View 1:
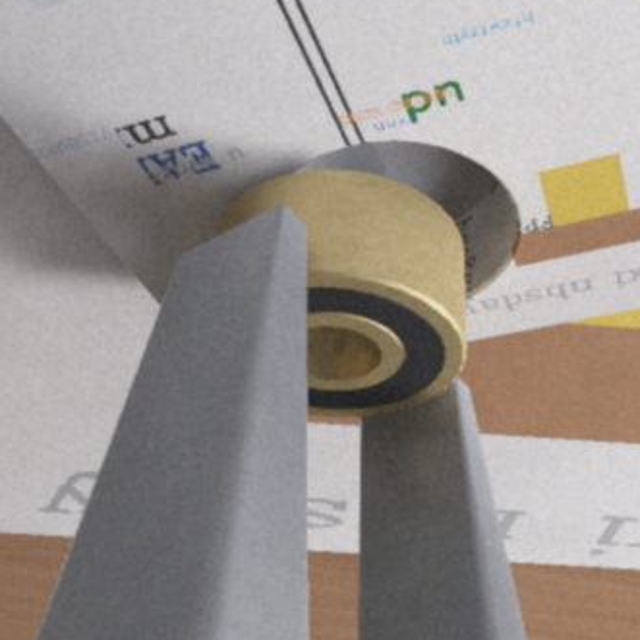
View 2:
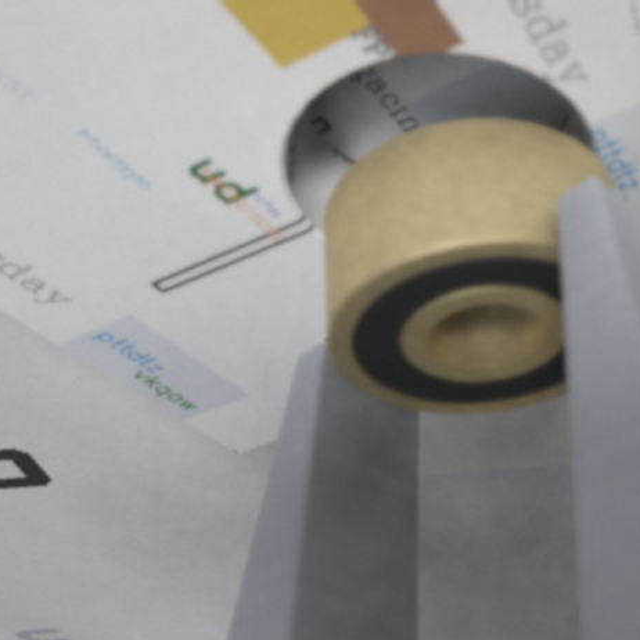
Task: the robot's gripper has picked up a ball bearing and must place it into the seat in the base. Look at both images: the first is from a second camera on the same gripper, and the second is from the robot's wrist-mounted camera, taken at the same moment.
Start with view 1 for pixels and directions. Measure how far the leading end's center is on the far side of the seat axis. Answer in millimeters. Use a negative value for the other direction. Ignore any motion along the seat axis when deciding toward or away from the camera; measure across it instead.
1.7
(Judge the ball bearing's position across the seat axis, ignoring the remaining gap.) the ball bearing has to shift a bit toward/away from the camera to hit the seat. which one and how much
toward, 1.7 mm
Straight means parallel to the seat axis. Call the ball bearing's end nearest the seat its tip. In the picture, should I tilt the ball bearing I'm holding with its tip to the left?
Yes
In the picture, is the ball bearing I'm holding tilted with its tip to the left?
No
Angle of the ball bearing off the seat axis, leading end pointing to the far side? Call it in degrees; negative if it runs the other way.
-3
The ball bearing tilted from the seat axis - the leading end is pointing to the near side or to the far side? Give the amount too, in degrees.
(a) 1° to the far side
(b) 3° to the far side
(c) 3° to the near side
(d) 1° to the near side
c
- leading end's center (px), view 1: [338, 256]
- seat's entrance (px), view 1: [389, 238]
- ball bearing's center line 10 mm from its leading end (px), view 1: [332, 334]
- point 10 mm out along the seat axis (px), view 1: [391, 313]
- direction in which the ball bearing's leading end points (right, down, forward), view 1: [0.06, -0.80, 0.60]
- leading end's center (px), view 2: [472, 224]
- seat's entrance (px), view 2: [441, 178]
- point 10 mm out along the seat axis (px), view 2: [444, 268]
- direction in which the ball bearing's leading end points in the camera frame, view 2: [-0.12, -0.83, 0.54]
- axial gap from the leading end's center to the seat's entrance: 1.0 mm
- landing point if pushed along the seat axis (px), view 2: [471, 216]
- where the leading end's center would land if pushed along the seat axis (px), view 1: [338, 249]
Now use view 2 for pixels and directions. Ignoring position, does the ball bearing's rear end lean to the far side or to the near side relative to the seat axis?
far side
